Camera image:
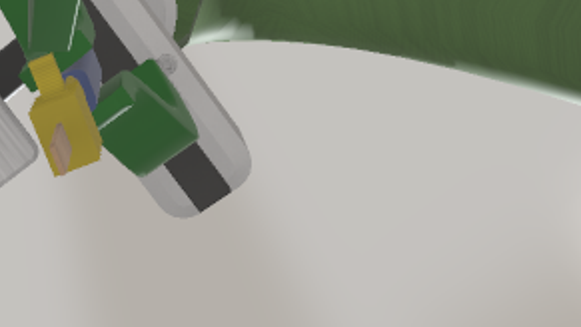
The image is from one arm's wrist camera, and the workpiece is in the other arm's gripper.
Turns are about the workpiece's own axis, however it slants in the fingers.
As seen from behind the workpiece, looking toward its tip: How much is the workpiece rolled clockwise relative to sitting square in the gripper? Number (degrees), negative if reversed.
-15
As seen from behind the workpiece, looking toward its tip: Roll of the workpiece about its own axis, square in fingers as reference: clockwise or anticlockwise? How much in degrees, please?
Anticlockwise, 15 degrees
